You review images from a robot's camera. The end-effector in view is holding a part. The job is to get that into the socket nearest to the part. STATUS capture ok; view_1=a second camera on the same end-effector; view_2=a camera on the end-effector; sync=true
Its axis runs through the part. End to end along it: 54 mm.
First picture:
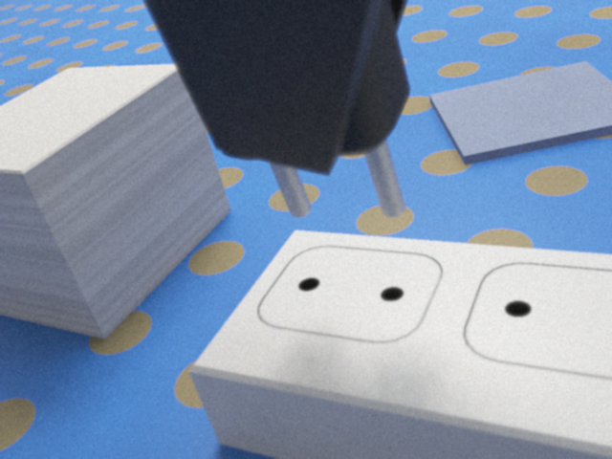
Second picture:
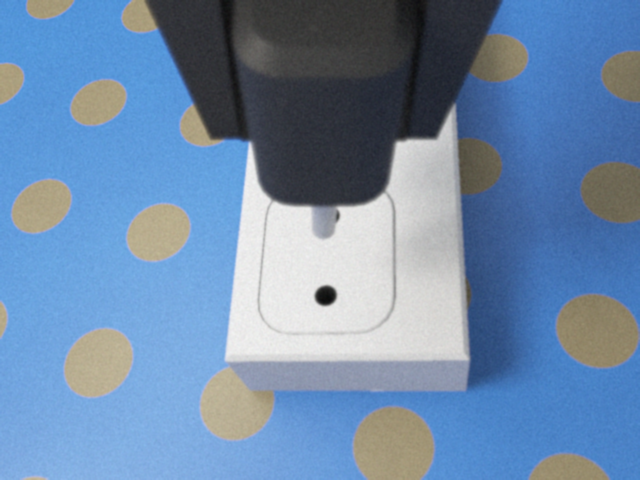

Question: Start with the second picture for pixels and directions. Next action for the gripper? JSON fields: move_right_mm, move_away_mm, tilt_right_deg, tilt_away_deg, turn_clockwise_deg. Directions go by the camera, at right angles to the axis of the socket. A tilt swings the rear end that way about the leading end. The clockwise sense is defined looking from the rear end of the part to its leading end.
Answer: {"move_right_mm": -3.2, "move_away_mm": -3.5, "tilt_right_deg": -7, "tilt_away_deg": 5, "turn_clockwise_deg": 2}
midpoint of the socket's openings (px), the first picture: (349, 289)
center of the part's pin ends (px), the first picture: (346, 211)
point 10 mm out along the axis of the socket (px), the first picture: (340, 250)
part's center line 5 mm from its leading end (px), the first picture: (339, 191)
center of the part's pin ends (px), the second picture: (323, 184)
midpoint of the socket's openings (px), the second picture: (327, 254)
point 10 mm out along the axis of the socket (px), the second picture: (320, 232)
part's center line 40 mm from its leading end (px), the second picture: (323, 40)
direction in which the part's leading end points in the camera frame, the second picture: [0.00, 0.42, 0.91]
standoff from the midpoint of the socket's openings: 0.0209 m
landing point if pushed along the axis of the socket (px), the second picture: (337, 236)
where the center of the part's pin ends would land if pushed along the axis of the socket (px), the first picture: (364, 297)
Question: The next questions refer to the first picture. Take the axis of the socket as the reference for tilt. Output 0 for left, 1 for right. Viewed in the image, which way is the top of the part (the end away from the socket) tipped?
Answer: 0
